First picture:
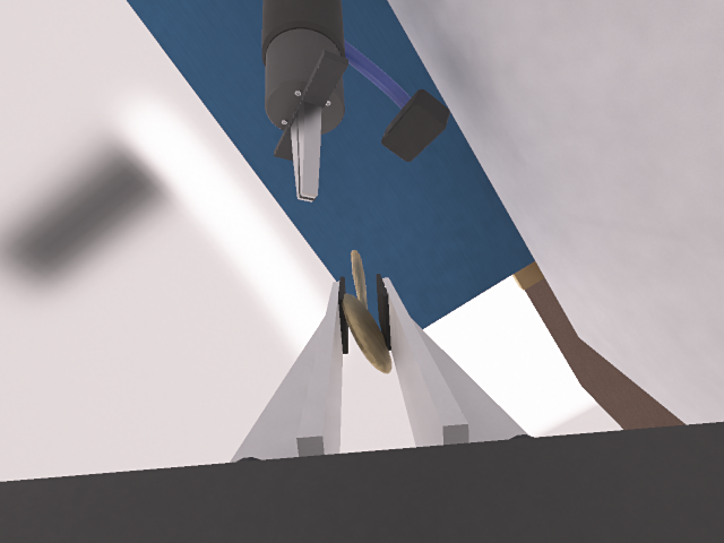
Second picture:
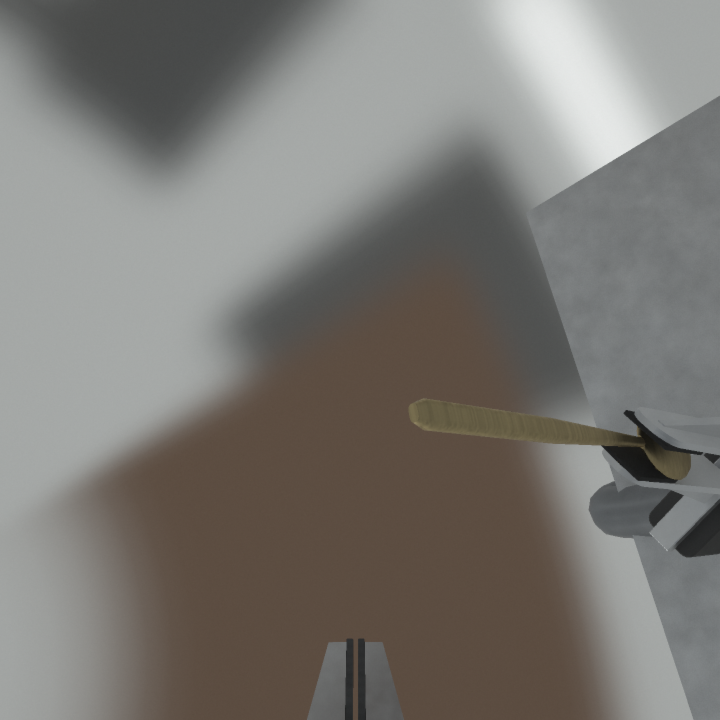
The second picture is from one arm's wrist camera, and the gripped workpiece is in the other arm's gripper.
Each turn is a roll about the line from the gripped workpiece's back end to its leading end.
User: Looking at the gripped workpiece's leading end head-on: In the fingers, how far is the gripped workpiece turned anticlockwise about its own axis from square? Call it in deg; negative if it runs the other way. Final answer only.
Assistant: -30.7

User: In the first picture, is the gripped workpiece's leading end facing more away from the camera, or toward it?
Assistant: Away
